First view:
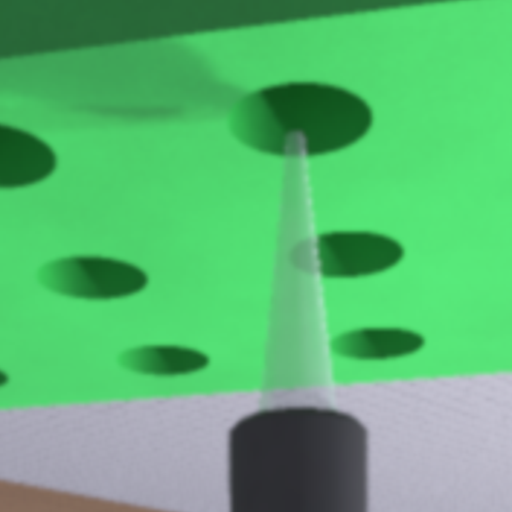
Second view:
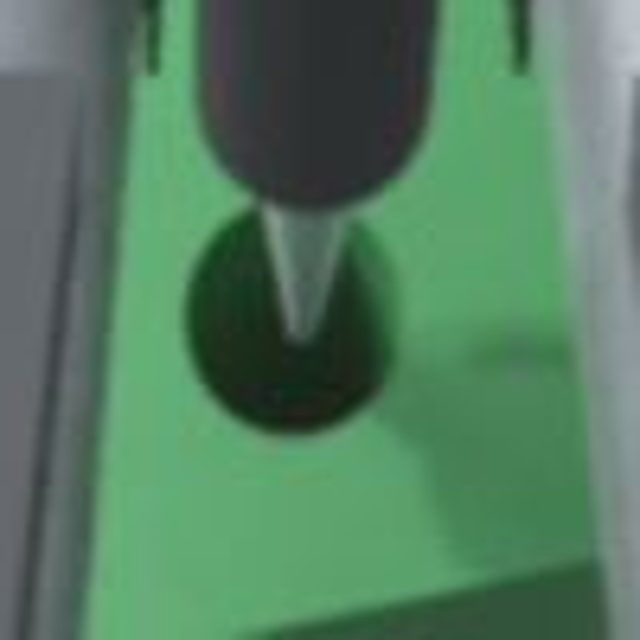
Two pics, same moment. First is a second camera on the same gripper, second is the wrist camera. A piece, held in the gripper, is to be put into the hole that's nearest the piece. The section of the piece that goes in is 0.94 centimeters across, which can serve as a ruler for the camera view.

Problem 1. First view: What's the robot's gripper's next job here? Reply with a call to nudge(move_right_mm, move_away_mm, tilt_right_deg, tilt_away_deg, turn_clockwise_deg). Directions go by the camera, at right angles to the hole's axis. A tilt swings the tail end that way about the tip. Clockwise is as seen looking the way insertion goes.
nudge(0.6, 2.3, 0, 0, 0)

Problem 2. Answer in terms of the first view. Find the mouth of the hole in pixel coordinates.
(300, 121)

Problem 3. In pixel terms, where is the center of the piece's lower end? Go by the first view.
(294, 135)

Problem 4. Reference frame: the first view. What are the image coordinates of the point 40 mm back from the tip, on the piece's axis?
(298, 487)

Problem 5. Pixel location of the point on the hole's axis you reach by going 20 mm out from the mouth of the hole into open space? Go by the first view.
(301, 297)

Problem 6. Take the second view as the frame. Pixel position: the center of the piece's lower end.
(302, 327)

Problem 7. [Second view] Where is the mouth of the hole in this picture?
(294, 312)

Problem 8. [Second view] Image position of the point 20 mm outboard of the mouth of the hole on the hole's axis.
(299, 177)

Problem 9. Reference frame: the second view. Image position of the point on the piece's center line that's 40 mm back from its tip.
(315, 36)

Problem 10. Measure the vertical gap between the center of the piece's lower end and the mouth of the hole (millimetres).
2.6 mm

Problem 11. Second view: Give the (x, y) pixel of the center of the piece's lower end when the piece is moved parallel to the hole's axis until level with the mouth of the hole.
(302, 344)

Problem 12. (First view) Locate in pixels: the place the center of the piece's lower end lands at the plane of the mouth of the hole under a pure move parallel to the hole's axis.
(294, 111)
